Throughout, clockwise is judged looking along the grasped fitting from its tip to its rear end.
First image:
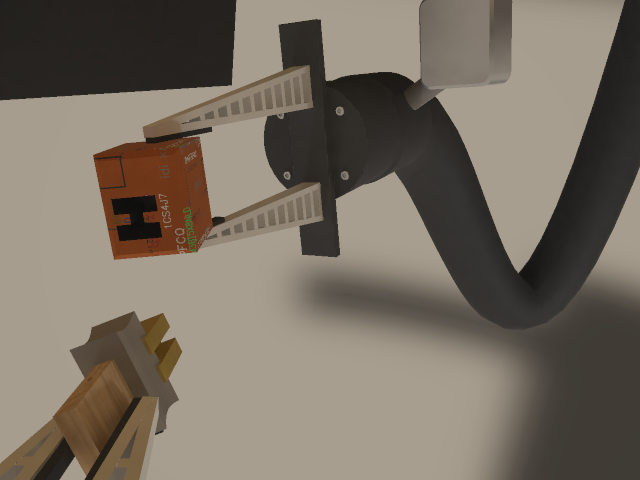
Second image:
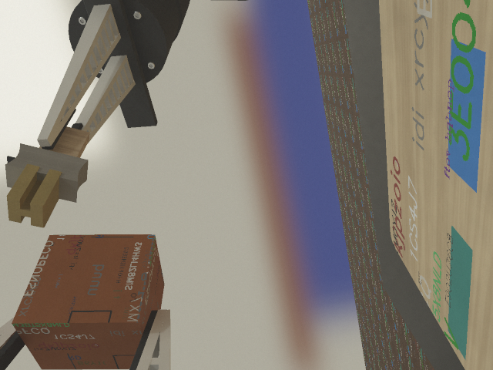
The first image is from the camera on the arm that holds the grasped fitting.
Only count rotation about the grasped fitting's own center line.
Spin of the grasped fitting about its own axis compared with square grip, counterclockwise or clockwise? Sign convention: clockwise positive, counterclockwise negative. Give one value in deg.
+23

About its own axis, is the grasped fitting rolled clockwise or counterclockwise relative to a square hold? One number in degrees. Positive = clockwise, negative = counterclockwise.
+23
